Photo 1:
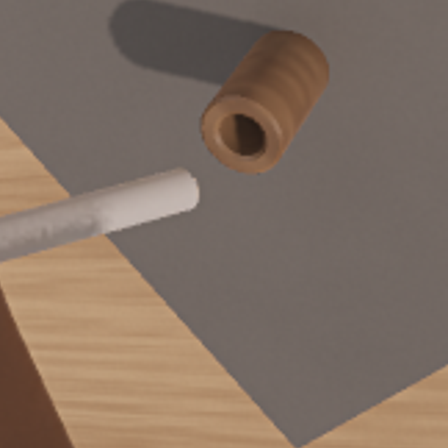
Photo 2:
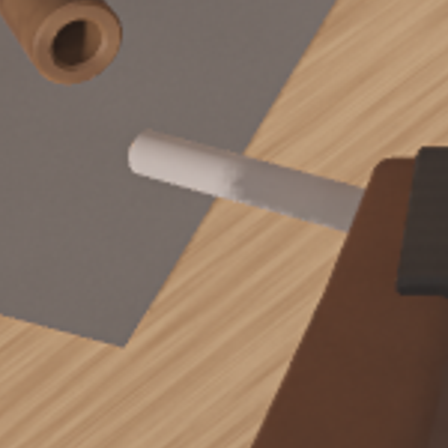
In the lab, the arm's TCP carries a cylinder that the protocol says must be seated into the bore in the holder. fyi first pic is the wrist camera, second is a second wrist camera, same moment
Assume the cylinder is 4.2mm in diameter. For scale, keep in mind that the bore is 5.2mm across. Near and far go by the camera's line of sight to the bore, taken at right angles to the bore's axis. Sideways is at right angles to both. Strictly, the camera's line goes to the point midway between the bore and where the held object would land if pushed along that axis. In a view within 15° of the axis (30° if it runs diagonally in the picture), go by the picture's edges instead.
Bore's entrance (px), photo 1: (240, 136)
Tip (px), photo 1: (190, 187)
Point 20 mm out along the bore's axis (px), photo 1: (178, 224)
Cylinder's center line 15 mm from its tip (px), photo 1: (68, 220)
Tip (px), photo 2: (137, 150)
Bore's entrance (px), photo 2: (79, 44)
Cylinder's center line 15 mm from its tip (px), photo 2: (268, 186)
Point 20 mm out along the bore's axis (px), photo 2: (145, 135)
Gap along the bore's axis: 17.4 mm
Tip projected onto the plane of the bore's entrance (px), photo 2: (80, 70)
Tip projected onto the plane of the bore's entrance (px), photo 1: (243, 112)

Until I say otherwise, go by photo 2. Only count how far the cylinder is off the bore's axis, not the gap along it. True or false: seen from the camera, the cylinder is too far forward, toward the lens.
False

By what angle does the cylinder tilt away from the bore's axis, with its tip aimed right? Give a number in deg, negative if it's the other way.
-30

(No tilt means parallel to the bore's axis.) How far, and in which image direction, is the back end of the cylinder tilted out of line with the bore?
30° to the right

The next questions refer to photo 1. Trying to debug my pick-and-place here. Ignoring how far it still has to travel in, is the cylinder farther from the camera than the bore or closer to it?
Closer
